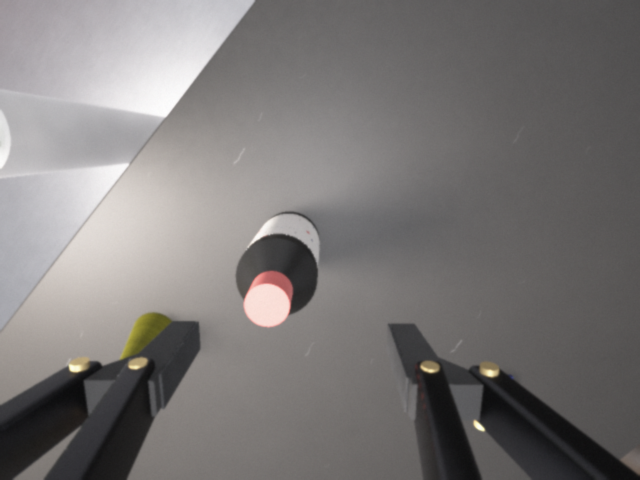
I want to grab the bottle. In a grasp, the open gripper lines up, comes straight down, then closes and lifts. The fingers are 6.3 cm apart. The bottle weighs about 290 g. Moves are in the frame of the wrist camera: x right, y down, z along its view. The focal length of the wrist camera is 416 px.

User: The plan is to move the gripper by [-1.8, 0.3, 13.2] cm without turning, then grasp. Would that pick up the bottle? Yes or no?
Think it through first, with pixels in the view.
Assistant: Open fingertips: [230, 294] and [326, 294]
Their height above the table: 16.1 cm
Way in: clear.
The fingers overlap it by 1.5 cm from their tips.
Width at the pads: 2.7 cm
Once gripped, the pads press on it head-on.
Weight: about 290 g
Center of mass: [283, 259], 0.3 cm horizontally from the middle of where it's gripped
The pads can hold that.
Answer: Yes

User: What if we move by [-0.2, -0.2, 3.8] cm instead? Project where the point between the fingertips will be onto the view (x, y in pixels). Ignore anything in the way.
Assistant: [293, 309]

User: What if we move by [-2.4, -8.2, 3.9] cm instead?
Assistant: [242, 125]
